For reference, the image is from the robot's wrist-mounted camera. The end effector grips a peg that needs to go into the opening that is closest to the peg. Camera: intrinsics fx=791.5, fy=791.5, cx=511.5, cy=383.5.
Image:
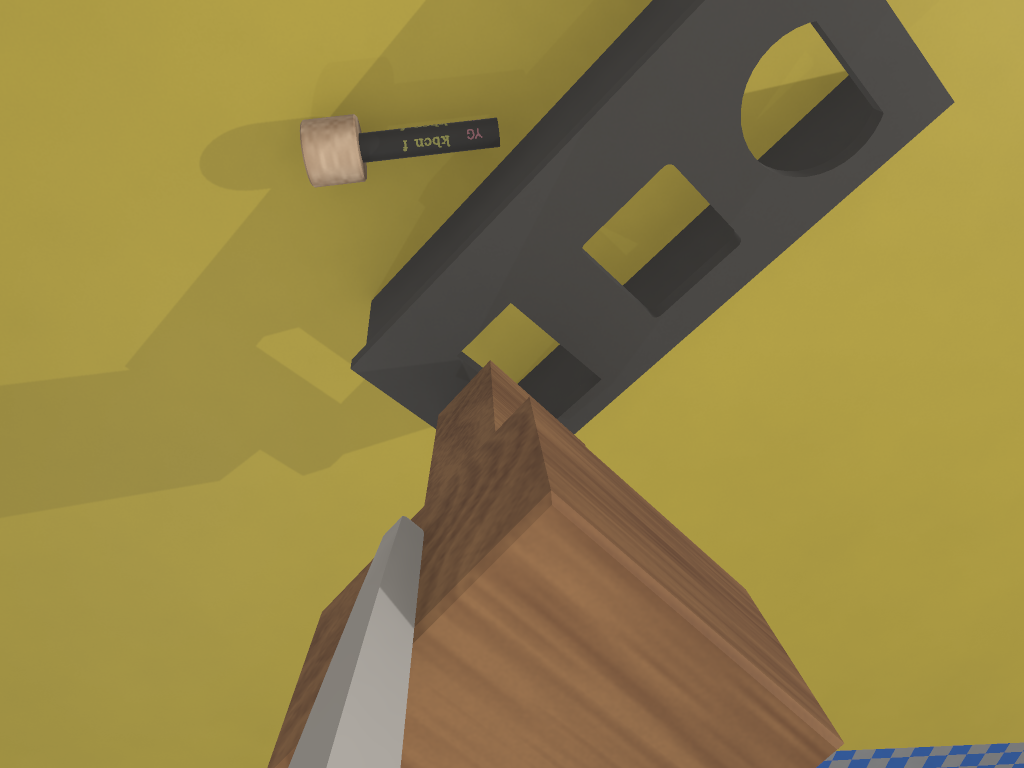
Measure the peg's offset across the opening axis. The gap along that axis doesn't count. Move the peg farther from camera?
No

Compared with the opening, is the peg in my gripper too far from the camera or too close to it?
It's too far from the camera.

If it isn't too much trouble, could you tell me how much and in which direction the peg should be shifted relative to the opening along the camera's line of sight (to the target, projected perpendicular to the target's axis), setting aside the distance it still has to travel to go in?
12.8 mm toward the camera

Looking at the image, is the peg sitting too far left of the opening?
Yes

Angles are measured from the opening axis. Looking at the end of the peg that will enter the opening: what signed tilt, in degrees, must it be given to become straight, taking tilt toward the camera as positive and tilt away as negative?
17°

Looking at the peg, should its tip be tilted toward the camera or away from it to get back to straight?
toward
